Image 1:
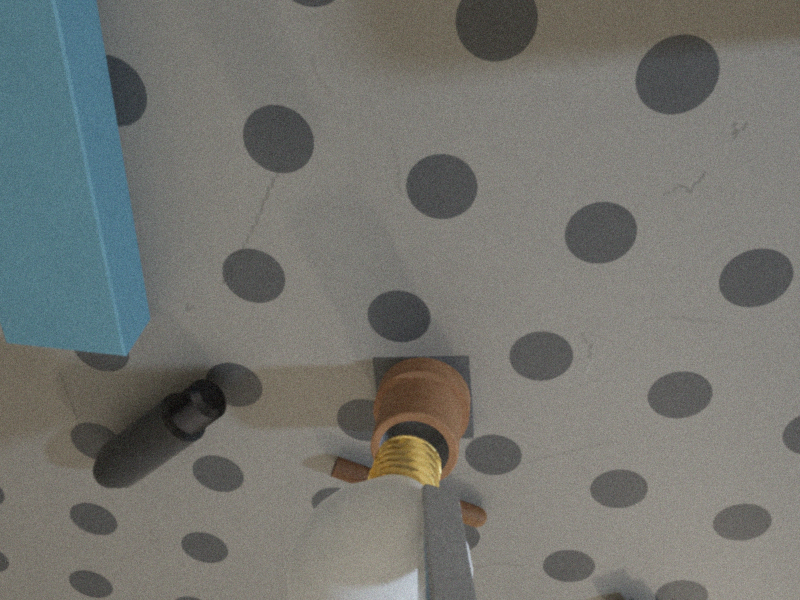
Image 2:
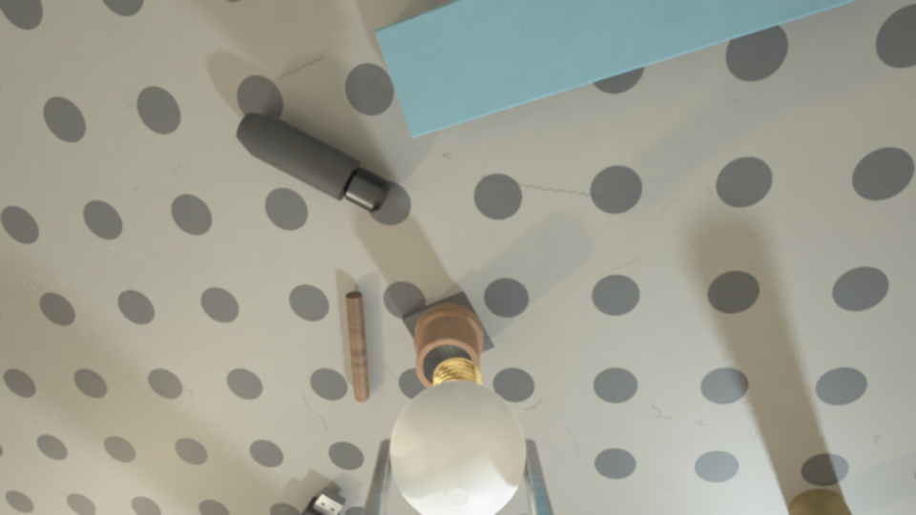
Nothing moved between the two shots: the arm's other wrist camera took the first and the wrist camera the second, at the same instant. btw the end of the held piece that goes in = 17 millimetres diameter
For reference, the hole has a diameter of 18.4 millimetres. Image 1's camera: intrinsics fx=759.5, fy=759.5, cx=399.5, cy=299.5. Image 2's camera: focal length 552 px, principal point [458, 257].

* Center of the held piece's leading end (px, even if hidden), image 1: [408, 462]
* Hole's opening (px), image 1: [414, 450]
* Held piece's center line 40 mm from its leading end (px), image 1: [379, 578]
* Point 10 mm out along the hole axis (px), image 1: [409, 474]
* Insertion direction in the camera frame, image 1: [0.12, -0.41, 0.90]
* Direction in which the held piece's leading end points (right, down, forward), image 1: [0.16, -0.39, 0.91]
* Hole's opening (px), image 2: [447, 367]
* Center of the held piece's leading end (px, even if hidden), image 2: [457, 378]
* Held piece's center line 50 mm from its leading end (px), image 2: [458, 477]
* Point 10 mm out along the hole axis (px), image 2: [447, 382]
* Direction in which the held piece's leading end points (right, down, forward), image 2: [-0.01, -0.30, 0.95]
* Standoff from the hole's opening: 10 mm
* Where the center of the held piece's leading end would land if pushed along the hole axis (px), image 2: [457, 363]
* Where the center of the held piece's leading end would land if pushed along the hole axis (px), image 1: [413, 438]

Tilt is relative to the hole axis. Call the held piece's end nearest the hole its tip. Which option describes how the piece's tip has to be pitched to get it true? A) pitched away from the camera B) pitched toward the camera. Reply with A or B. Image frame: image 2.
B

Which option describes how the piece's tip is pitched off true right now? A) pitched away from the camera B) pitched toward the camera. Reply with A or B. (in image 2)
A

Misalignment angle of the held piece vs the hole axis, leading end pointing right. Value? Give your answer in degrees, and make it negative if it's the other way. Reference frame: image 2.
0

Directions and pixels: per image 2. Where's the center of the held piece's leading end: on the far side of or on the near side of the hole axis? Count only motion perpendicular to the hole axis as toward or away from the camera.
Near side
